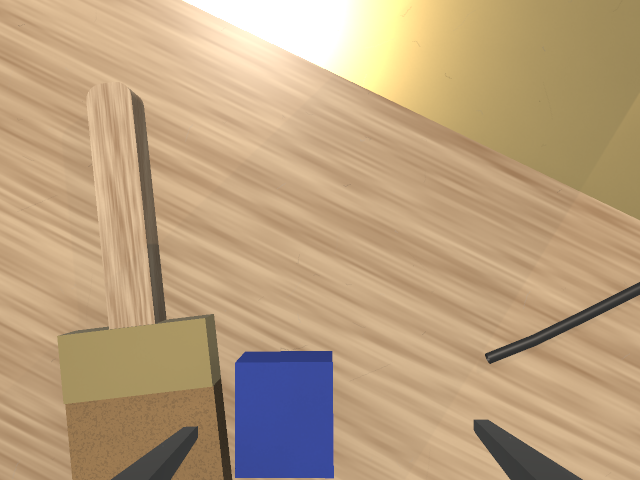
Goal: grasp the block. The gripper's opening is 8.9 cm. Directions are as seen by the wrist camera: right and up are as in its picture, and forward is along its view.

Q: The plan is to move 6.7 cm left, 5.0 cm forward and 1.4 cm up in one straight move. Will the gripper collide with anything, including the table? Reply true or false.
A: true

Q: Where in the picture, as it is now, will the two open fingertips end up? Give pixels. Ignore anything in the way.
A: (76, 350) and (278, 345)

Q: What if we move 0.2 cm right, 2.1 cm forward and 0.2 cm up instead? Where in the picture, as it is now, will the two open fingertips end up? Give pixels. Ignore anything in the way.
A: (218, 402) and (458, 396)
